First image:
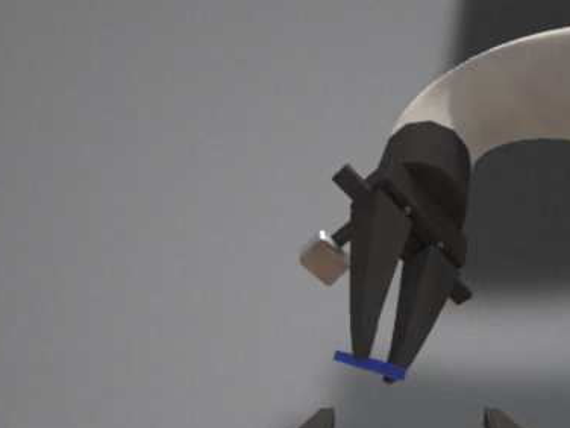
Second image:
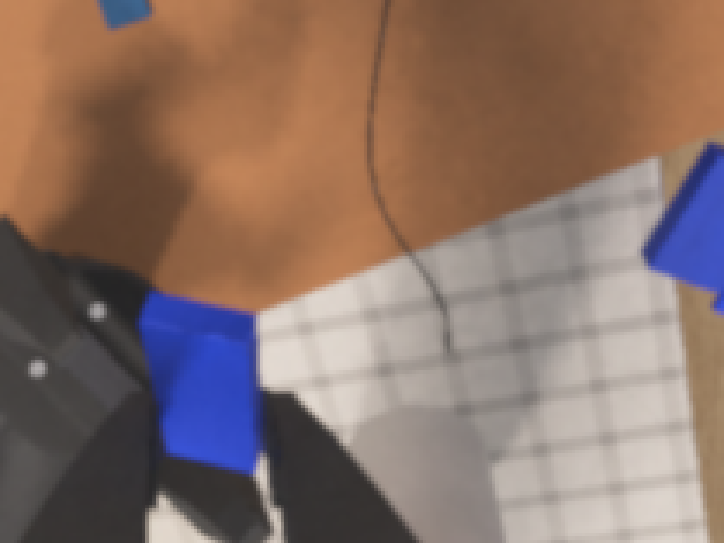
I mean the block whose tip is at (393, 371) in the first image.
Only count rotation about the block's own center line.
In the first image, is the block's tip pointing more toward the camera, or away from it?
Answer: toward

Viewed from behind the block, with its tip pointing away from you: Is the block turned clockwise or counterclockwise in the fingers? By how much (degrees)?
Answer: 17° clockwise

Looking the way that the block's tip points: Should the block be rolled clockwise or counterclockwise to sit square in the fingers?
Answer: counterclockwise

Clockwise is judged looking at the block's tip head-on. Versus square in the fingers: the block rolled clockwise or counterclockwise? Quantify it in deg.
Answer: 17° counterclockwise
